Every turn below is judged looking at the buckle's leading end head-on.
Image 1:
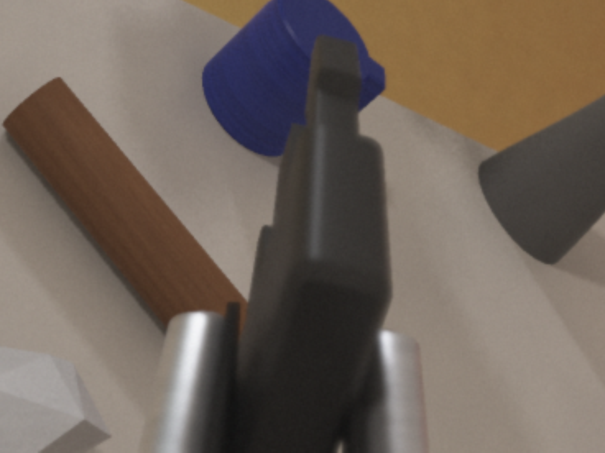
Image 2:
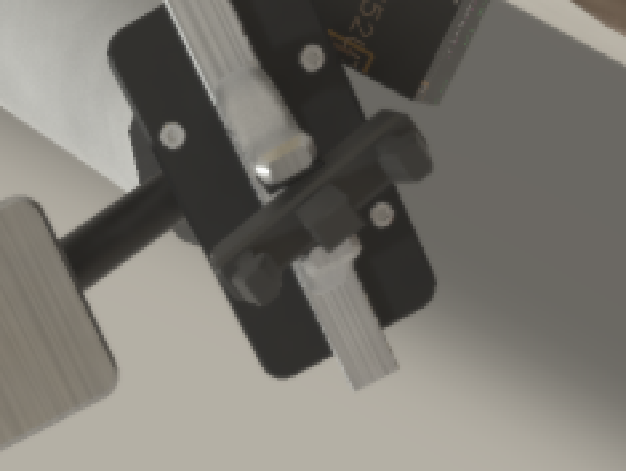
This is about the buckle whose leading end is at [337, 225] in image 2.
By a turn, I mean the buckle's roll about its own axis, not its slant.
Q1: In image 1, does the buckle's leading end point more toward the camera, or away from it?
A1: away
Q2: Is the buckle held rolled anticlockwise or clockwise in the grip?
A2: anticlockwise
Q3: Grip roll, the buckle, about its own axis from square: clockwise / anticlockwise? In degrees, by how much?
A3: 11° anticlockwise
